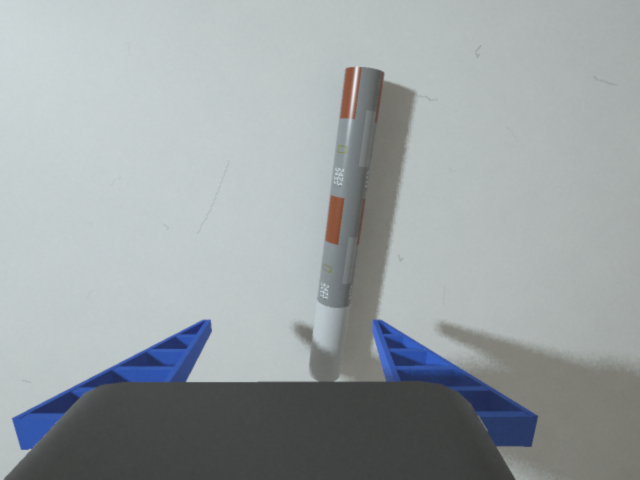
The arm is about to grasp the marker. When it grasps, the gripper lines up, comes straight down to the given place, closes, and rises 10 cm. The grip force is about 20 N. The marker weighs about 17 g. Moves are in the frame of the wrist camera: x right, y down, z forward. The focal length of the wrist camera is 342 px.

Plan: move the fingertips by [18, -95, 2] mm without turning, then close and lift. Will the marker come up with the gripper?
Yes.

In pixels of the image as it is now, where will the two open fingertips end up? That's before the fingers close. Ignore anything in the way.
[256, 98] and [415, 99]

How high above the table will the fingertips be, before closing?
2 mm
